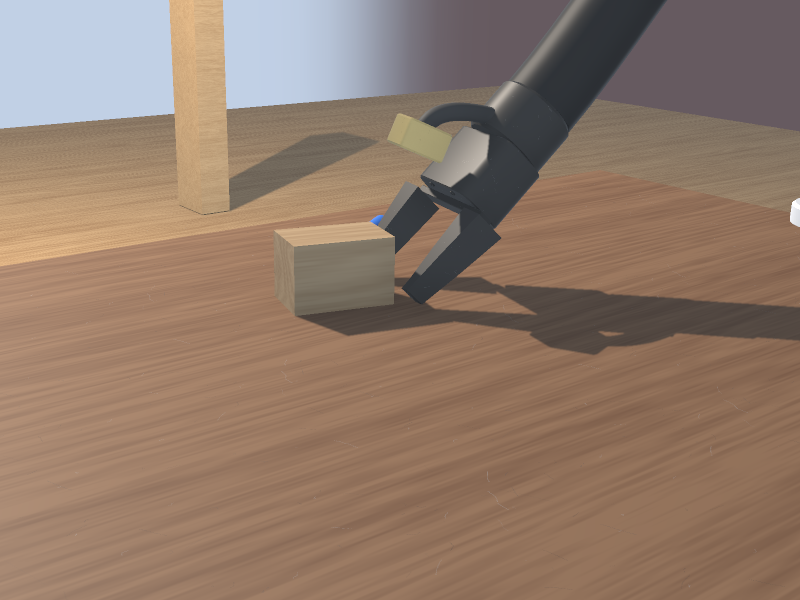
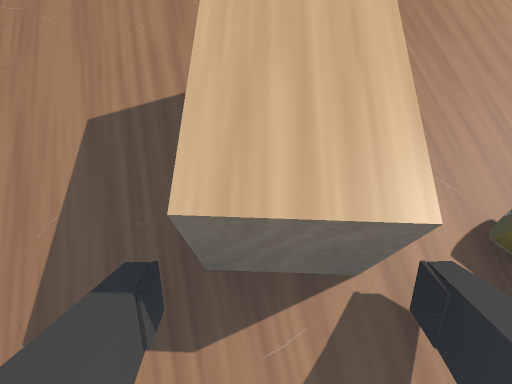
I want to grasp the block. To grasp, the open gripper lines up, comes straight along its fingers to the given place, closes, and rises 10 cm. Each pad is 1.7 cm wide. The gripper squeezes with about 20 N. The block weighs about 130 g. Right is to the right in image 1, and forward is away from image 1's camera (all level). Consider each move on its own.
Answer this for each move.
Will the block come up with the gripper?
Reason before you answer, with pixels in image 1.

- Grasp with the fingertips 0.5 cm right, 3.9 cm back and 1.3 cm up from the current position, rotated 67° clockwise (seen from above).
Open fingertips: (359, 291) and (426, 270)
Their height above the table: 2.3 cm
Way in: clear.
Between the pads: nothing. They close 0.5 cm short of it.
Answer: No

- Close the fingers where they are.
Open fingertips: (368, 268) and (408, 295)
Their height above the table: 1.0 cm
Way in: clear.
The fingers overlap it by 0.2 cm from their tips.
They meet a corner or a slope.
That's too steep for friction to hold.
Answer: No
